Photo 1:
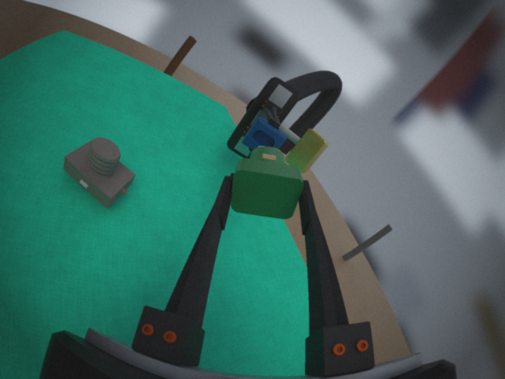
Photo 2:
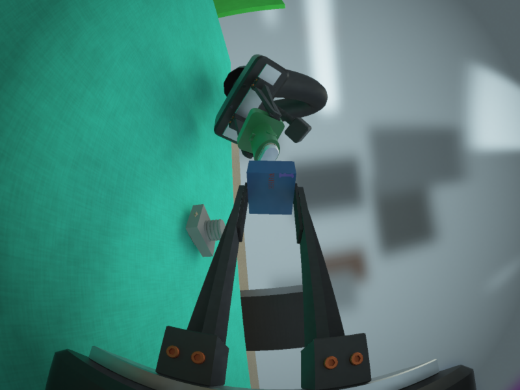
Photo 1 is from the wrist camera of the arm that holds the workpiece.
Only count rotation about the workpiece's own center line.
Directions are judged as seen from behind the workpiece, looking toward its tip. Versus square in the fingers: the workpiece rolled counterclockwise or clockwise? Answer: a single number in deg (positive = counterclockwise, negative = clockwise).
-7

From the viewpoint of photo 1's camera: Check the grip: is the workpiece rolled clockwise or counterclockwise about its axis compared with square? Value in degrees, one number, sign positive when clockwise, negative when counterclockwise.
+7

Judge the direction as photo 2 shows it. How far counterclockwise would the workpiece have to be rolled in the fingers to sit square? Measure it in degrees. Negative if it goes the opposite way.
-7
